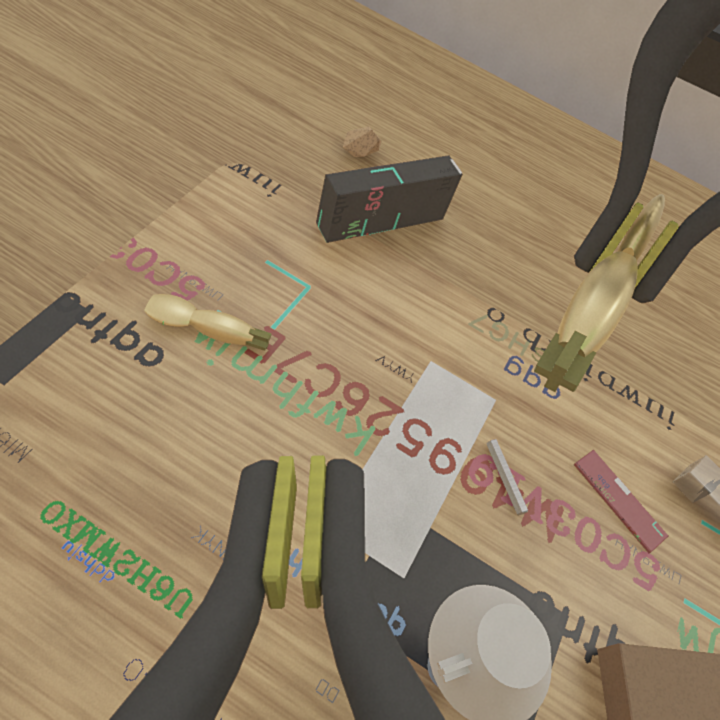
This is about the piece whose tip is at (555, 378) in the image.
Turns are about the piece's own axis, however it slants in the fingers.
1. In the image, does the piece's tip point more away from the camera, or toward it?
toward
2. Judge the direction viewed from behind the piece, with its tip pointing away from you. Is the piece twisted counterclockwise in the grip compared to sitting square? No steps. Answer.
no
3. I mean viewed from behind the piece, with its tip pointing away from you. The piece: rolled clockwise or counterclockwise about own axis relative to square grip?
clockwise
